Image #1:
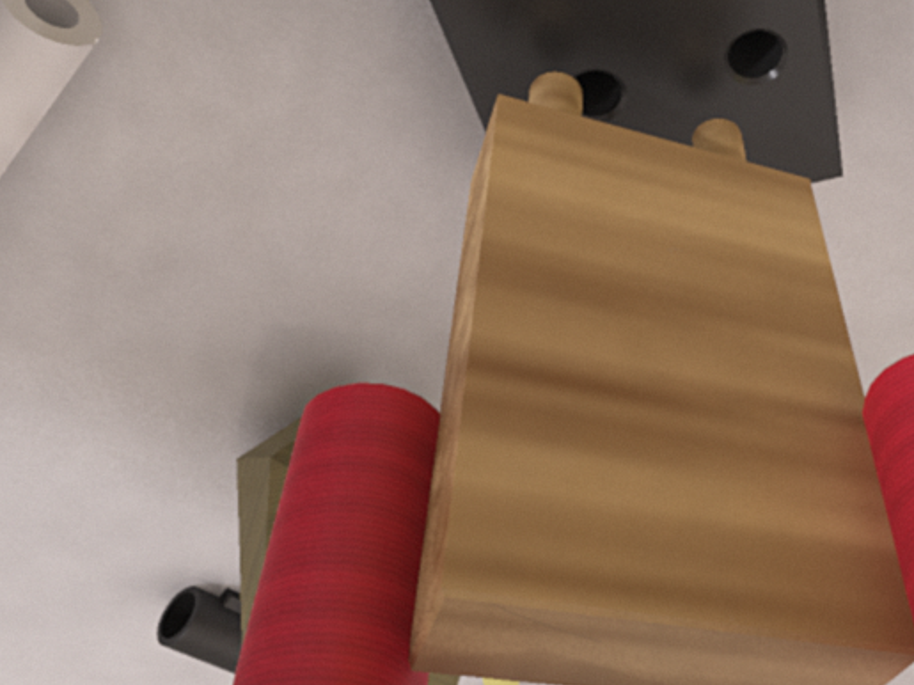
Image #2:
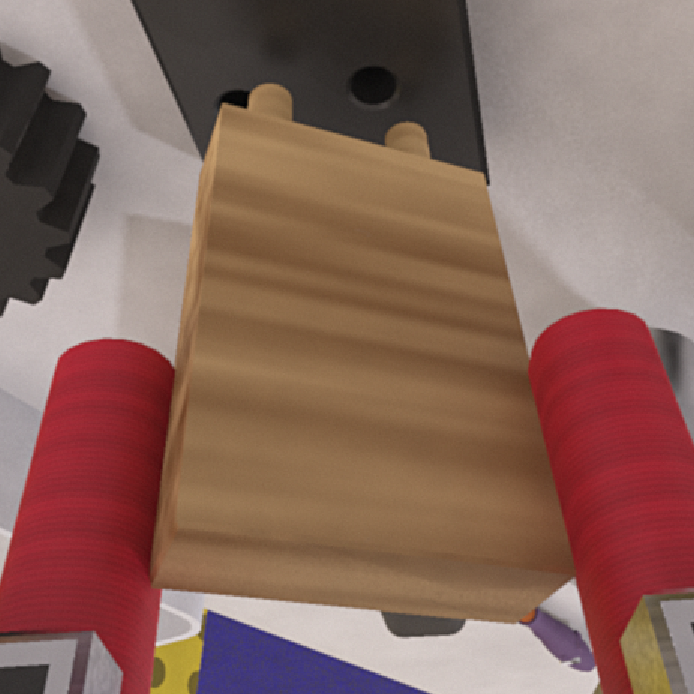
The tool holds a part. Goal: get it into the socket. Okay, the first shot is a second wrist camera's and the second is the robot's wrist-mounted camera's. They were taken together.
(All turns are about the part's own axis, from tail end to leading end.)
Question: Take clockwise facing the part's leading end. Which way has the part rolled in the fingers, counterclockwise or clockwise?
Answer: Counterclockwise
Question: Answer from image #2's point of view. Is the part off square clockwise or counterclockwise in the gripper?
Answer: Clockwise
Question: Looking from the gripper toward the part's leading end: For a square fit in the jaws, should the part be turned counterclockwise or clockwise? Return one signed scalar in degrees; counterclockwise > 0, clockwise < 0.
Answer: 22.7
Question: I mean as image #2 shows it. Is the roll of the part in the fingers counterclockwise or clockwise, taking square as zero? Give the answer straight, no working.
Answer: Clockwise
